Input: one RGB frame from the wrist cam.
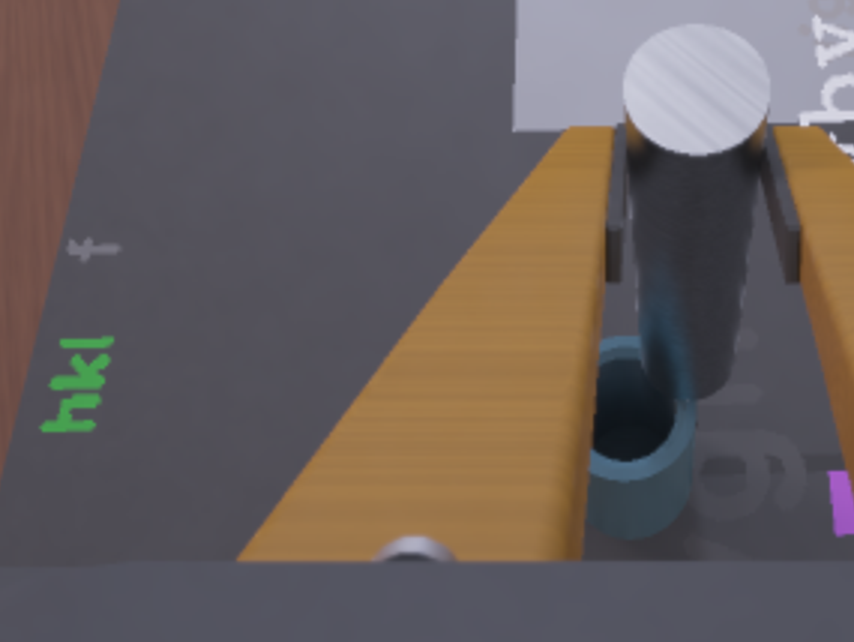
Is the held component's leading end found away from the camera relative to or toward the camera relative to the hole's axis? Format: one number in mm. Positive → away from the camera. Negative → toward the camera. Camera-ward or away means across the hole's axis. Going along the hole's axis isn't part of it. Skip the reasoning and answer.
8.8
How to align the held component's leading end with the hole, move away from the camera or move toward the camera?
Toward
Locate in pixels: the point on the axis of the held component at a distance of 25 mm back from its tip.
(689, 306)
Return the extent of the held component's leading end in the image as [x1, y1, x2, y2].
[640, 306, 735, 400]
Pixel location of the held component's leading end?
(688, 352)
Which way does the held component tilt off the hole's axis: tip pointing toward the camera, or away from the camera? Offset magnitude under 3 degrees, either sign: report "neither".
neither
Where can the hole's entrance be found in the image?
(625, 405)
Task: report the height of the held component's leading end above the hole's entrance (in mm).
2.9
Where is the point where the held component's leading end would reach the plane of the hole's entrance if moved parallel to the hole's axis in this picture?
(687, 357)
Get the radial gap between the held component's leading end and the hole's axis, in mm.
14.6
